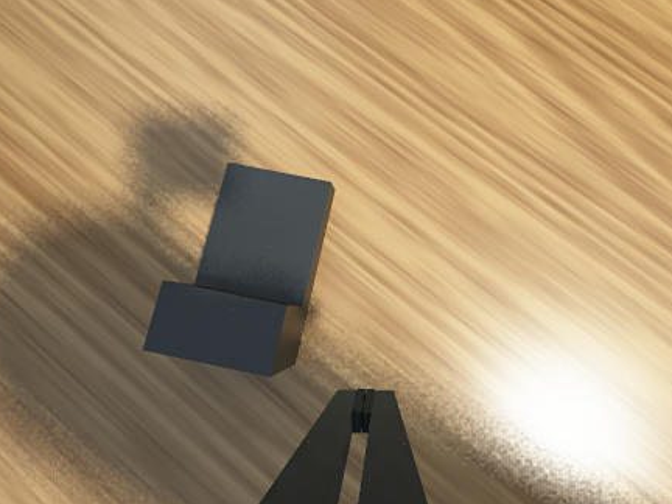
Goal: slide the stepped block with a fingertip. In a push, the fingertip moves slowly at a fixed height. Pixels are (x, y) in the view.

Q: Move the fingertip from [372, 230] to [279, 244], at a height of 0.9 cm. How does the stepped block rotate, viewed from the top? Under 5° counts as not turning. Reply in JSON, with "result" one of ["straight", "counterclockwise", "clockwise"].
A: {"result": "counterclockwise"}
